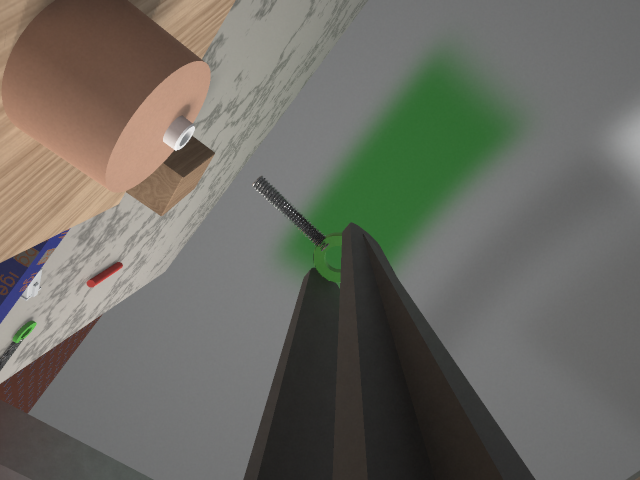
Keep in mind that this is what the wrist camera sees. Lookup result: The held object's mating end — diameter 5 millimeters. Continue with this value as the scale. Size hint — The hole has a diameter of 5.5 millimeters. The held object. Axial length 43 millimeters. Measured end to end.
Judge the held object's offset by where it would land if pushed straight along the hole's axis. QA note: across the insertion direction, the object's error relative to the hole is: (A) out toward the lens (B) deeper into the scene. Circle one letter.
B

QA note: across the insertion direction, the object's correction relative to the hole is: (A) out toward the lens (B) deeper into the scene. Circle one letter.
A

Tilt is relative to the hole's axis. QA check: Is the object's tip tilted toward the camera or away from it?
The tip is tilted 7° away from the camera.

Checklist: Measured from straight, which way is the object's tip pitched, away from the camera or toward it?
The tip is pitched 7° away from the camera.

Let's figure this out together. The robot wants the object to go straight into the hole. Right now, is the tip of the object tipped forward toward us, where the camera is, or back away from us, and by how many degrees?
Back away from us, 7 degrees.

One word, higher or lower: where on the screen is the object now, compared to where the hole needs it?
higher

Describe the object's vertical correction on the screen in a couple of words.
Move it down

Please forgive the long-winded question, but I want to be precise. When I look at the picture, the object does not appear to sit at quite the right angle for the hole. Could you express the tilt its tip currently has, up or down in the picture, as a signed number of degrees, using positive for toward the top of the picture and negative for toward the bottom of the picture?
+7°

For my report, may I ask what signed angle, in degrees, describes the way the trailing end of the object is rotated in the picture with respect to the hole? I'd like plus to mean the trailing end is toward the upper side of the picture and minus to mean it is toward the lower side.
-7°
